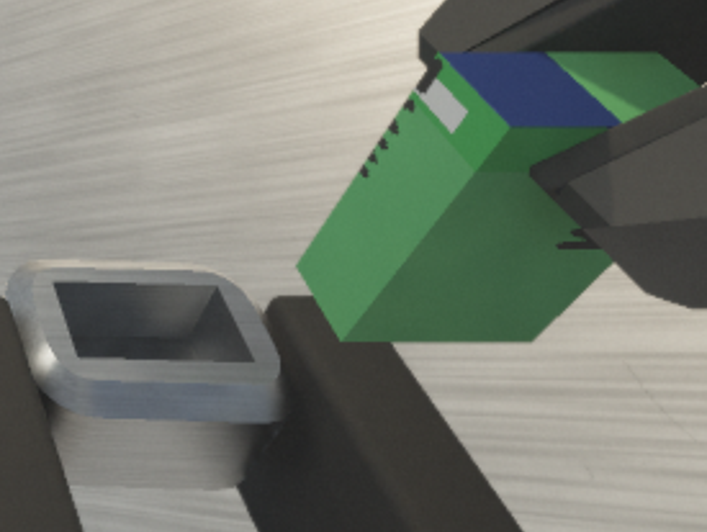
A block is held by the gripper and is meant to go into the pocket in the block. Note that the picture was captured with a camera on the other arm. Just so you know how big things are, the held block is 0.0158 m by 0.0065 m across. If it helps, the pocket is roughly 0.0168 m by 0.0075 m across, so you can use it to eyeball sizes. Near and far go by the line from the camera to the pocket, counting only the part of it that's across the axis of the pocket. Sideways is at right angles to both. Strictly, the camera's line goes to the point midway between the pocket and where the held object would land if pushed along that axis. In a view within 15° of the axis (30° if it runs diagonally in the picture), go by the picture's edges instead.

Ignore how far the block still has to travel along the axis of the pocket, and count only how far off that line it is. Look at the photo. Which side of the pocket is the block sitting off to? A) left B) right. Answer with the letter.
B
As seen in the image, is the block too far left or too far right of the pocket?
Too far right
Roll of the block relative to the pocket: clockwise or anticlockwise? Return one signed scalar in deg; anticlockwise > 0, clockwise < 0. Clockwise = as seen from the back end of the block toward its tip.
1
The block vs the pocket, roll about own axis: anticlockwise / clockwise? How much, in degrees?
anticlockwise, 1°
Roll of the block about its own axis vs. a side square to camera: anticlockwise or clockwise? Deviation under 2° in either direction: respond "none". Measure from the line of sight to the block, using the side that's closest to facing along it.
clockwise
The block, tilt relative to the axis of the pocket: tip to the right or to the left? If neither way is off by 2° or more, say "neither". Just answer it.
neither
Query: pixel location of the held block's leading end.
(408, 303)
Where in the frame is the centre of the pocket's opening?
(149, 320)
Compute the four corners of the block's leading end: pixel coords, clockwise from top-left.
(294, 266), (471, 267), (530, 343), (340, 342)
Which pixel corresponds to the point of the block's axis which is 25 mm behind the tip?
(566, 113)
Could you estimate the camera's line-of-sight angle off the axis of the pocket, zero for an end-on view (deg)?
37°
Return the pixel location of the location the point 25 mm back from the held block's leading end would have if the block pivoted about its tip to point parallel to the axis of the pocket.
(558, 106)
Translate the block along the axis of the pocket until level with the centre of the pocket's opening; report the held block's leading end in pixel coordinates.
(355, 372)
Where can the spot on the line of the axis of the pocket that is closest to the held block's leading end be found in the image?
(184, 250)
